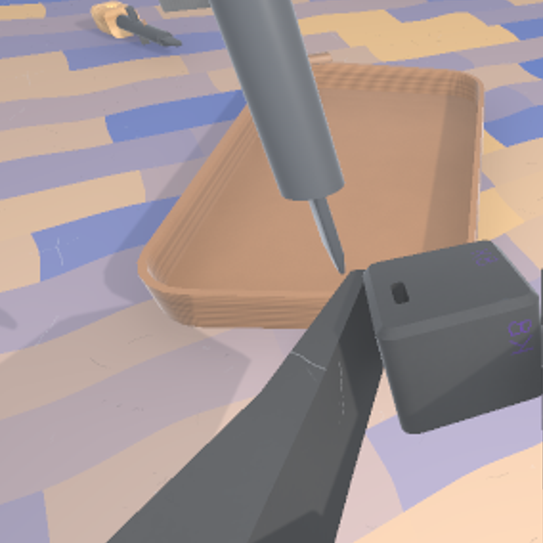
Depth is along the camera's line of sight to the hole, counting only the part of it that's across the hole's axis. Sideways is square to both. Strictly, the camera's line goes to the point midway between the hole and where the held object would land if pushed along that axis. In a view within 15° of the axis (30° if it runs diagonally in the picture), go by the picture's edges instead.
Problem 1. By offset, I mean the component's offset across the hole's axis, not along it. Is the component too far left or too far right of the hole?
left
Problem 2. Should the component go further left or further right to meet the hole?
right
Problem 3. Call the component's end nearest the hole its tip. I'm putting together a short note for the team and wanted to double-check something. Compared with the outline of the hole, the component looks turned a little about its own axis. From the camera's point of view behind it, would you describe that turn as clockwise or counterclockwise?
Counterclockwise
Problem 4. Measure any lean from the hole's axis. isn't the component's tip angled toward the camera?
no
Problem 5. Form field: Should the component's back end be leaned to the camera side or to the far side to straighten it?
The back end should be leaned 4° to the far side.
